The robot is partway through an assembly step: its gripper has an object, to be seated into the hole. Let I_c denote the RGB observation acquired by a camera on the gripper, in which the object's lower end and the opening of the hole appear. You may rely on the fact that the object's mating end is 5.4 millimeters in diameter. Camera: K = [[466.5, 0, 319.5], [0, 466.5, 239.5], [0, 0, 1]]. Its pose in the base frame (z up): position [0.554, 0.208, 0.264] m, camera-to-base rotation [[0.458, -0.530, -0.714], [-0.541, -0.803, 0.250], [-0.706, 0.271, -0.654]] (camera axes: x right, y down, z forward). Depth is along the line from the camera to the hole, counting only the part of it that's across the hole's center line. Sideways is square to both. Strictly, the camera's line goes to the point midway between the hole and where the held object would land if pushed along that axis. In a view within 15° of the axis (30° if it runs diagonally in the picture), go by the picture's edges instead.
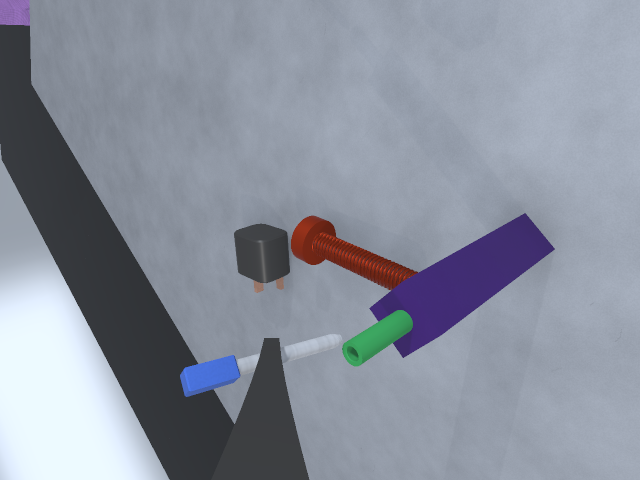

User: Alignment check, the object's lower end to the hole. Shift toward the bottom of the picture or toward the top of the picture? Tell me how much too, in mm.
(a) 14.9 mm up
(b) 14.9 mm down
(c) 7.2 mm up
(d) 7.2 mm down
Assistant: d
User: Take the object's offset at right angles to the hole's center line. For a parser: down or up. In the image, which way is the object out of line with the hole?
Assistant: up
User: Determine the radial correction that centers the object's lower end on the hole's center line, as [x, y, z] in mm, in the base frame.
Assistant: [0.6, -7.2, 0.0]
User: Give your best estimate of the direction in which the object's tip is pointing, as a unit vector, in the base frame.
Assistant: [0.08, -0.23, -0.97]
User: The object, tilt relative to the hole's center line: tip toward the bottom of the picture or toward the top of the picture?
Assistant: Down
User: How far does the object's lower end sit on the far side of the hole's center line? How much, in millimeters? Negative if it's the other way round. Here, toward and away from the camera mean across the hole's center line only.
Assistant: +0.9
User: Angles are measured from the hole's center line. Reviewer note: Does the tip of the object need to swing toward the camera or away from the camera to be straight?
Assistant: The tip needs to swing 5° away from the camera.
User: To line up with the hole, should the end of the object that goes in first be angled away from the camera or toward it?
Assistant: away
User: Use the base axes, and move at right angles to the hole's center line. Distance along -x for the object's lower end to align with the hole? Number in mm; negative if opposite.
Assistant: -0.6
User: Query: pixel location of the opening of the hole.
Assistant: [352, 354]
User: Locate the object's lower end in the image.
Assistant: [339, 339]
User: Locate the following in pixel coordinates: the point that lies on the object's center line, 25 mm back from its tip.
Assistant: [281, 355]
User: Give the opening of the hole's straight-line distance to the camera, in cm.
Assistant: 18.1 cm
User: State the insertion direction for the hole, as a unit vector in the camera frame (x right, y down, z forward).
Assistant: [0.71, -0.27, 0.65]
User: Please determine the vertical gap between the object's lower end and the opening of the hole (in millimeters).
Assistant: 0.6
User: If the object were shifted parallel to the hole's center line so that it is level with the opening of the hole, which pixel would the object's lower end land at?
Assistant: [340, 338]
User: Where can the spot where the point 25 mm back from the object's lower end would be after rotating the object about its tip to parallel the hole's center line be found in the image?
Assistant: [290, 368]
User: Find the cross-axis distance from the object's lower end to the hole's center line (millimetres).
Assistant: 7.2
